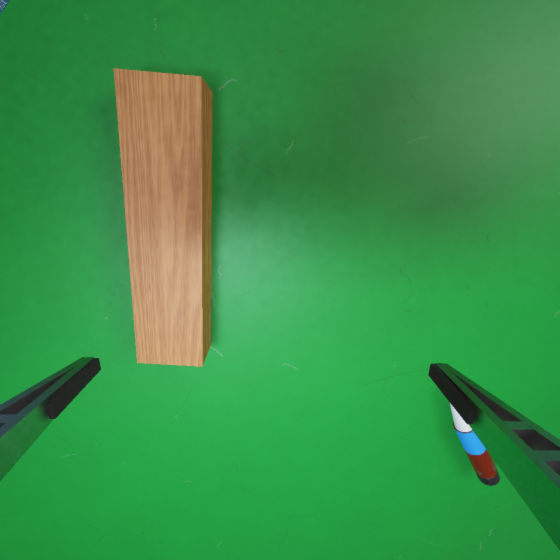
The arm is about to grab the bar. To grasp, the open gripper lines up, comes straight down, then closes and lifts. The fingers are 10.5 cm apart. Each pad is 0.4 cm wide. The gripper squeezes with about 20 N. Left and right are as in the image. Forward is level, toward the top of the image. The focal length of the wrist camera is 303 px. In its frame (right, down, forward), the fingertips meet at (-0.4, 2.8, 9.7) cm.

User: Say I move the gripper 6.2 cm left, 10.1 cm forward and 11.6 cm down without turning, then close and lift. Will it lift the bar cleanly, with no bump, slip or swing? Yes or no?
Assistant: Yes

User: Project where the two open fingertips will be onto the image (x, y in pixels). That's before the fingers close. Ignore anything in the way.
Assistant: (71, 96) and (254, 102)
